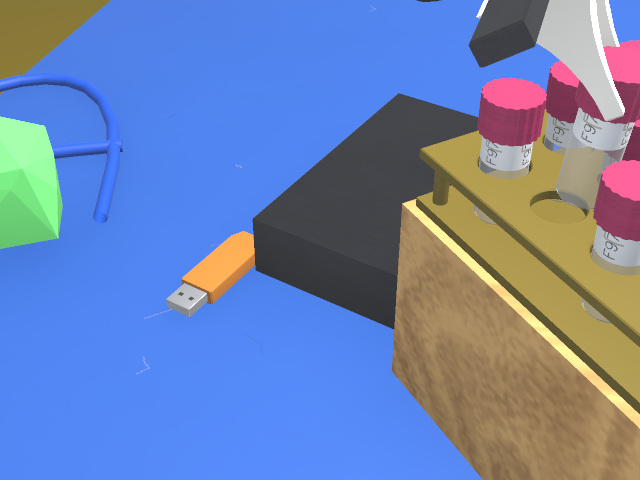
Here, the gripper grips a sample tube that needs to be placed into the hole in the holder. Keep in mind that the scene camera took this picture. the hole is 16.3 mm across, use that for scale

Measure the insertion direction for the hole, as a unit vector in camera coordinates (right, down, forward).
[0.00, 0.79, 0.62]

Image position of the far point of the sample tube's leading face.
[583, 181]

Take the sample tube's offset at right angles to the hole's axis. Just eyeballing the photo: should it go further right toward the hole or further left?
It should go further left.

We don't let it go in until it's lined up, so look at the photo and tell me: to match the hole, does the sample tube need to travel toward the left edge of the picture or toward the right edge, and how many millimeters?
Toward the left edge, 5.5 mm

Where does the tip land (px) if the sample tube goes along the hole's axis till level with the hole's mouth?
[580, 199]

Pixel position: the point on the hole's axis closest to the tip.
[559, 201]

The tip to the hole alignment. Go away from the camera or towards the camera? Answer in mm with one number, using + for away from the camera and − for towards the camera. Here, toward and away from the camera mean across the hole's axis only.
-5.3

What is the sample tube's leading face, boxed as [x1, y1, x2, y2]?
[557, 180, 604, 209]

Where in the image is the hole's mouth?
[558, 205]

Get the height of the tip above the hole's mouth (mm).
1.6 mm

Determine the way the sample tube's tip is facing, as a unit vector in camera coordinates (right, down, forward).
[-0.07, 0.75, 0.66]

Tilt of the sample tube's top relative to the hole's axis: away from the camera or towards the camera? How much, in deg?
Towards, 2 deg

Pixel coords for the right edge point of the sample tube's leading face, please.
[604, 200]

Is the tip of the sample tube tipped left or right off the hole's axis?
Left

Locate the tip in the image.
[581, 194]
